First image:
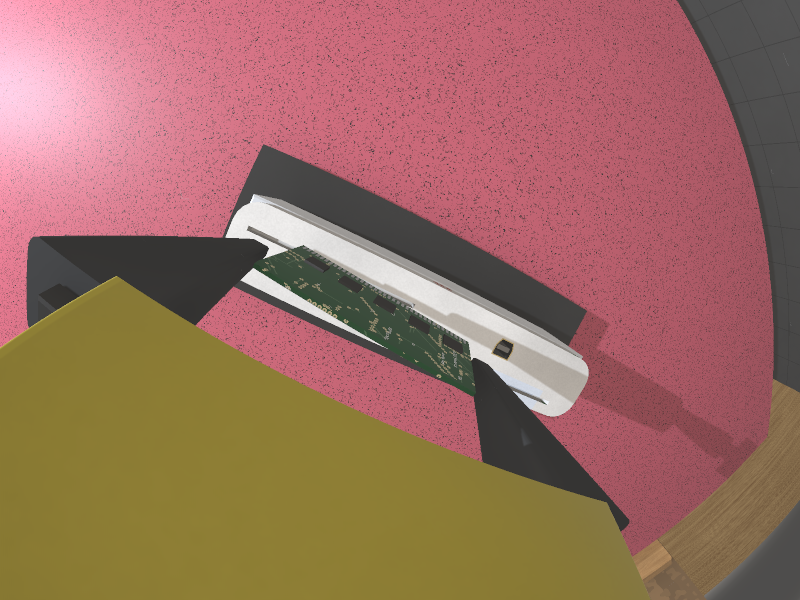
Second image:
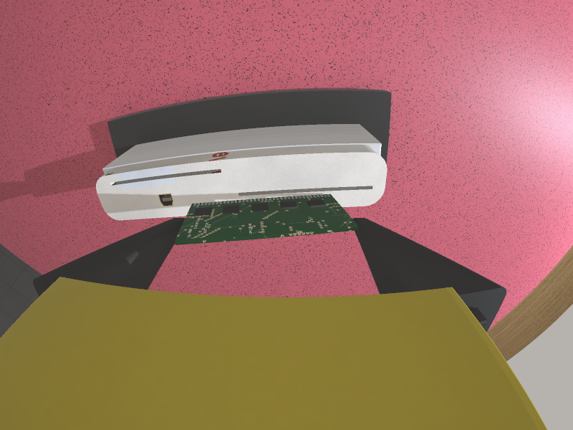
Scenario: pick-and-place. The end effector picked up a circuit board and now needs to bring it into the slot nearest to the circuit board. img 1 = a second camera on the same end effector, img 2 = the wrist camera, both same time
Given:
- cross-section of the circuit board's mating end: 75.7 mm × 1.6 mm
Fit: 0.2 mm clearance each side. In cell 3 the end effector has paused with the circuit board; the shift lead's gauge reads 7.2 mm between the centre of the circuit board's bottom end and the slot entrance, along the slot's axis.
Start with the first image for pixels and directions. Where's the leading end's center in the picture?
(384, 295)
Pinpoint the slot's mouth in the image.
(329, 266)
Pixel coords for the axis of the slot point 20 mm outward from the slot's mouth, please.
(323, 273)
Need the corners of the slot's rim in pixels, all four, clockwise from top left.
(251, 226), (412, 303), (410, 307), (249, 231)
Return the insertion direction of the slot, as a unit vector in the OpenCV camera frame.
[-0.08, -0.23, 0.97]
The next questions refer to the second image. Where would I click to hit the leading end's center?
(262, 199)
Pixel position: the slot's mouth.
(306, 190)
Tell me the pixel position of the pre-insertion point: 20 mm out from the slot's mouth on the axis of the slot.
(309, 208)
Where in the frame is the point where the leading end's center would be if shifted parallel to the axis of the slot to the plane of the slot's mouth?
(263, 193)
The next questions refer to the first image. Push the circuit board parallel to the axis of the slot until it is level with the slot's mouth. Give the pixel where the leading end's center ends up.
(384, 291)
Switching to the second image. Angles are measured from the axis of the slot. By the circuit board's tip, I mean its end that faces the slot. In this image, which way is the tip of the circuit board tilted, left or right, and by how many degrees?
Left, 8 degrees
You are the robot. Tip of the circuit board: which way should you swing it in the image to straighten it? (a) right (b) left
a
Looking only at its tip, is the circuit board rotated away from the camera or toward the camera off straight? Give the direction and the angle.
Away from the camera, 8°
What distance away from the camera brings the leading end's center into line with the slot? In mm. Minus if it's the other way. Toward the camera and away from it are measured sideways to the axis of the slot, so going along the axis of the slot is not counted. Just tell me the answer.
-1.9
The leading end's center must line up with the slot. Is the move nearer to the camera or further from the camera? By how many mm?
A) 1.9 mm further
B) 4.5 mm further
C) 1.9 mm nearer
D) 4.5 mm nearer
C
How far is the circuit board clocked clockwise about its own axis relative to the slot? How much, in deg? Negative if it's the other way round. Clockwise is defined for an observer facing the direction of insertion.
+3
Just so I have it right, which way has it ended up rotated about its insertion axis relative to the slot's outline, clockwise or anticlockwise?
Clockwise
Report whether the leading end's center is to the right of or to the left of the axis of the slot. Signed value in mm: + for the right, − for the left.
-24.1
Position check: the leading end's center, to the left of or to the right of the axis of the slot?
left
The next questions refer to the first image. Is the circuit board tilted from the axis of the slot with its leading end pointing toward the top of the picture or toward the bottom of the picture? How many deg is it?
up, 3°
